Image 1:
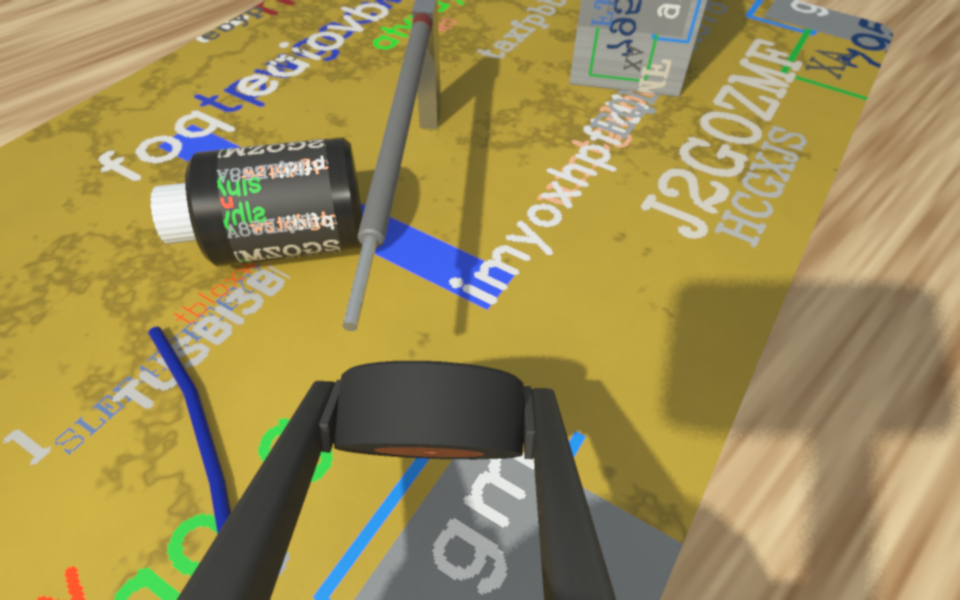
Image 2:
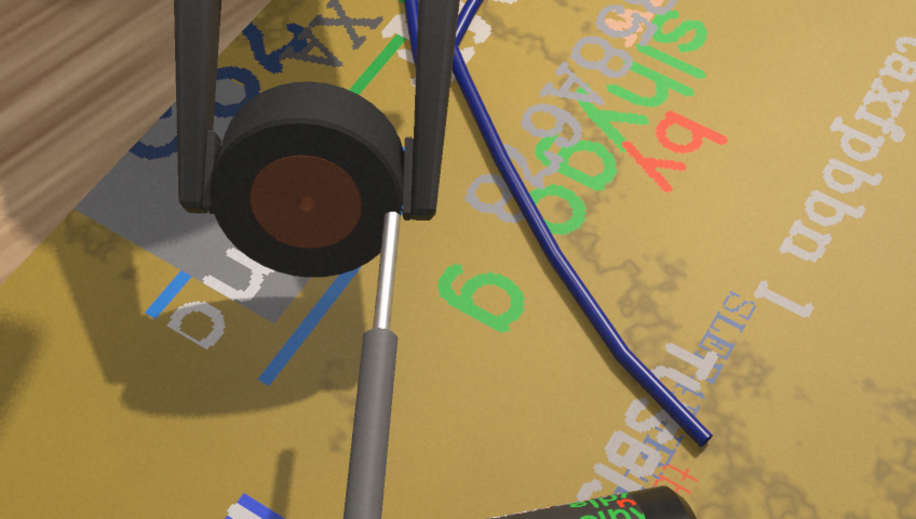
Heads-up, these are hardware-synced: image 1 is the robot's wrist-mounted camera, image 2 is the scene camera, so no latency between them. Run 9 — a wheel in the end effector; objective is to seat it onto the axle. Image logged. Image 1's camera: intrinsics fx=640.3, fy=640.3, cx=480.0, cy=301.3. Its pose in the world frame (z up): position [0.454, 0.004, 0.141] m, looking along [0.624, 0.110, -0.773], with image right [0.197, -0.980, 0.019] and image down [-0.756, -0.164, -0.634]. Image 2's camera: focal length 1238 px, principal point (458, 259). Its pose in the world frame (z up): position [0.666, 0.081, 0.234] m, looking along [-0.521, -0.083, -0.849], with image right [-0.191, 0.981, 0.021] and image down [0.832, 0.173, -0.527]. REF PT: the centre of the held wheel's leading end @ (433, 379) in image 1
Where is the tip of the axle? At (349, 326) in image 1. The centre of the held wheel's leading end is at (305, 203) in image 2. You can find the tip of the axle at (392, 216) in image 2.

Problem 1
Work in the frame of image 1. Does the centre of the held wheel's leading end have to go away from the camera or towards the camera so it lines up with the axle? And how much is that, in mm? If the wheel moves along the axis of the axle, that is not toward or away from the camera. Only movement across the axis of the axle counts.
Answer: 4.1 mm towards
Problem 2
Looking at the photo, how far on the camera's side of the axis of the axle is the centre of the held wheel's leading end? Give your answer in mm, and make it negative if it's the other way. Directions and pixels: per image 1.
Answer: -4.1
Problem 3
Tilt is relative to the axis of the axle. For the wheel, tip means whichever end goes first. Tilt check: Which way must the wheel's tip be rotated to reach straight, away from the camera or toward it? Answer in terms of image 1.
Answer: The tip must be rotated 21° away from the camera.
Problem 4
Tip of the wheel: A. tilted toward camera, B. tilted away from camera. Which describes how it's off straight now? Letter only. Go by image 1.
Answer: A
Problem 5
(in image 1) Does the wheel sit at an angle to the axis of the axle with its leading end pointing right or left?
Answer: Left
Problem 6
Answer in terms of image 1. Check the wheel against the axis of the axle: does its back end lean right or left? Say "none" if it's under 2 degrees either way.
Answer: Right
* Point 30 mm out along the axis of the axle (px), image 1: (319, 452)
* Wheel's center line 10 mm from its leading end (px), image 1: (430, 425)
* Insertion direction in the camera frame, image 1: [0.06, -0.77, 0.63]
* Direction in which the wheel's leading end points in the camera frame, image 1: [0.03, -0.95, 0.30]
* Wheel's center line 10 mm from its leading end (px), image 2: (311, 177)
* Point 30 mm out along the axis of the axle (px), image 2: (404, 99)
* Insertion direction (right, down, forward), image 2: [-0.06, 0.85, -0.53]
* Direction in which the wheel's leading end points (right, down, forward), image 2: [-0.01, 0.59, -0.80]
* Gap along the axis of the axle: 7.2 mm
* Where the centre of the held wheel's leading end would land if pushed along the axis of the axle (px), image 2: (301, 232)
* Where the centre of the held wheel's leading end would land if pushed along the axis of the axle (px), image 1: (436, 352)
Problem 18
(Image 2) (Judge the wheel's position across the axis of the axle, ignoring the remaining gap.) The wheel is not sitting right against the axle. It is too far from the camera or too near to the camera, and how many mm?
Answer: Too far from the camera, by 10.0 mm.
